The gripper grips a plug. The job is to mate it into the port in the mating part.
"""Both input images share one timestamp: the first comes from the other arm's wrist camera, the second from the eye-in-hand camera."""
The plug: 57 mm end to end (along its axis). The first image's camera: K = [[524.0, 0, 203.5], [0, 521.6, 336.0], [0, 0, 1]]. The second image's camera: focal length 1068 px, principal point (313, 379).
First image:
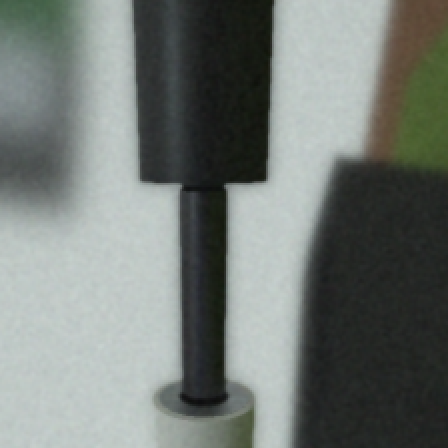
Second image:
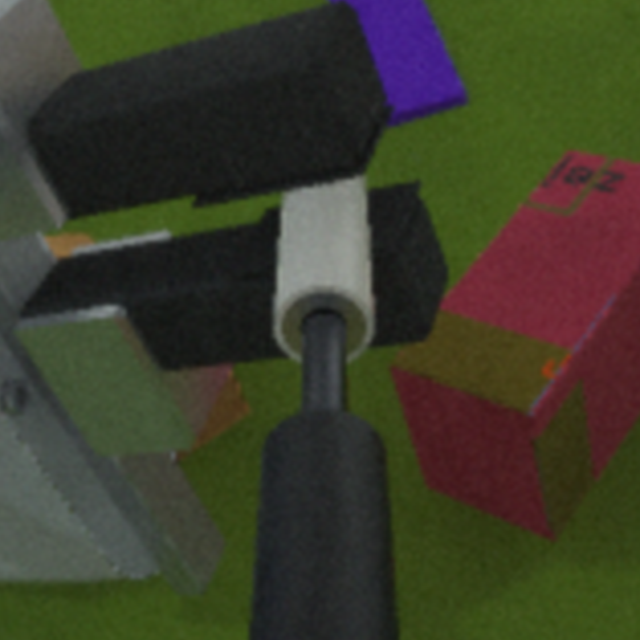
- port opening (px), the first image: (204, 396)
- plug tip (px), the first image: (203, 394)
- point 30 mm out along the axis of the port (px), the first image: (204, 4)
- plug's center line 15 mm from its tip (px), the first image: (203, 221)
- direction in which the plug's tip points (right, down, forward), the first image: [0.00, 0.94, 0.33]
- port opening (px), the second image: (323, 327)
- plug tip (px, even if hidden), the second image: (324, 327)
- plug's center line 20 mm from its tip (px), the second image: (324, 474)
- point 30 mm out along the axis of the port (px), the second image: (322, 571)
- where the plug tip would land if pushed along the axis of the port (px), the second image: (324, 326)
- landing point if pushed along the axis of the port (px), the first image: (203, 396)
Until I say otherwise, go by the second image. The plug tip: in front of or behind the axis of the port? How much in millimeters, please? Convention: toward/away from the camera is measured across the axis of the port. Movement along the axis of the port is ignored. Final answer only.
0.1 mm in front
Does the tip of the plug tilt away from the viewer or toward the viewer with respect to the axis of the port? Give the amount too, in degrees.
0.0 degrees
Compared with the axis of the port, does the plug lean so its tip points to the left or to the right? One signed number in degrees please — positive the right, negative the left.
-0.1
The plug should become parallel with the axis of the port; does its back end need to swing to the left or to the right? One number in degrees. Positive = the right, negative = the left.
-0.1
